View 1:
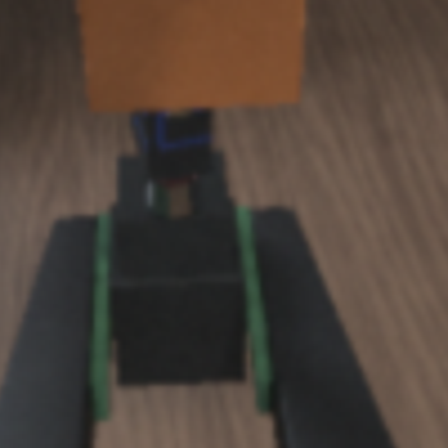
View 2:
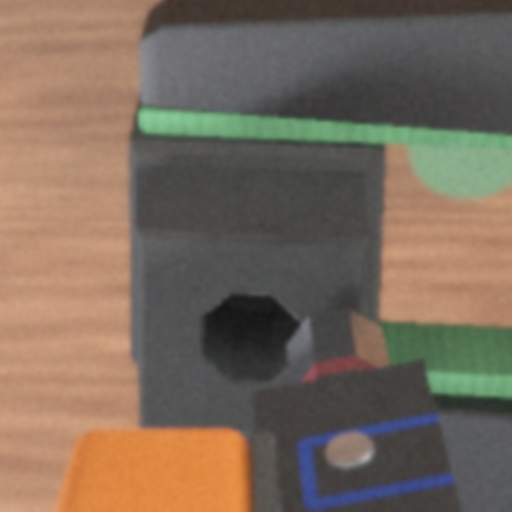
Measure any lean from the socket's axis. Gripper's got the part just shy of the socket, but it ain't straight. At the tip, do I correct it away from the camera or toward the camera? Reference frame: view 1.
Toward

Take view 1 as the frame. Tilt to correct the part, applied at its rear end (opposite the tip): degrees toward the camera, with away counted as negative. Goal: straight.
-4°

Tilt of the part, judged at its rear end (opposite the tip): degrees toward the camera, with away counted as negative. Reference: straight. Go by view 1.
4°

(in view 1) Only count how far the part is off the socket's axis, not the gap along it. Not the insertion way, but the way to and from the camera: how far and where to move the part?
5.4 mm farther from the camera
